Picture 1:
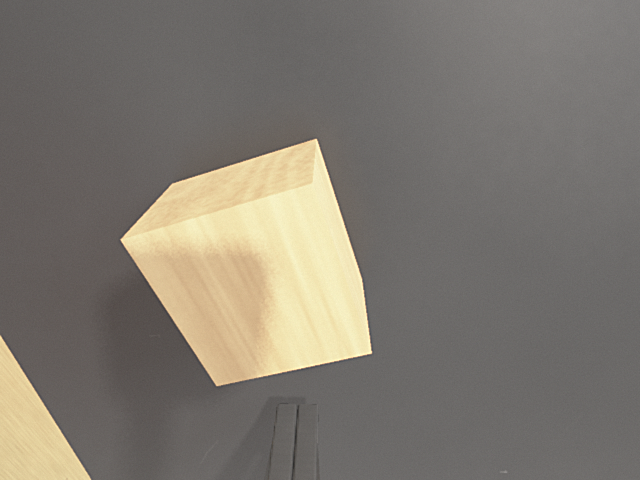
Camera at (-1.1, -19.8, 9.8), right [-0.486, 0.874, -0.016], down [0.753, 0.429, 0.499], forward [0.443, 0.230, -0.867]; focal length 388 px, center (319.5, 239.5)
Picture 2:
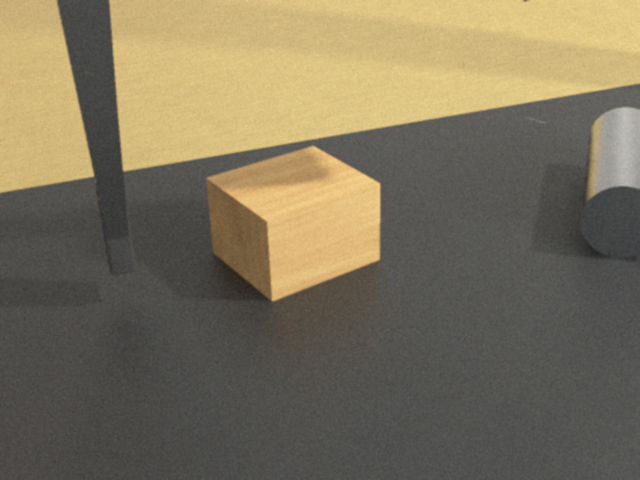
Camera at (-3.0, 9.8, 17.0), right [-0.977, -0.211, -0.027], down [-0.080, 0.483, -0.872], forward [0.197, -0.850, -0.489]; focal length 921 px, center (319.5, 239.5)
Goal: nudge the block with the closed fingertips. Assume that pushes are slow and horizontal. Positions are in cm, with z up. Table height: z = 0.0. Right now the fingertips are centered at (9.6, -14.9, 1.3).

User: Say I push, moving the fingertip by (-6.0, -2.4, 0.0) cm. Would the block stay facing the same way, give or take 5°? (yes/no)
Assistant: no
